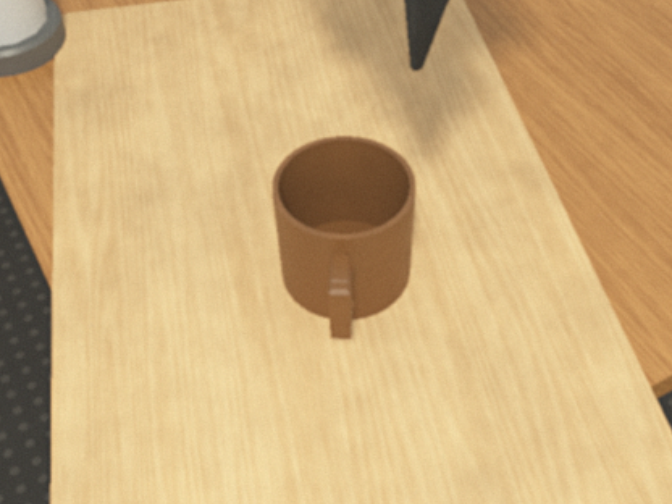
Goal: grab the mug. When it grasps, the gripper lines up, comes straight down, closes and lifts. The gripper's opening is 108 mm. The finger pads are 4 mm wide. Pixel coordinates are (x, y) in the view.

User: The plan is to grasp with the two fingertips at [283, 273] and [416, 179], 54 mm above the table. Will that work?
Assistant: Yes.
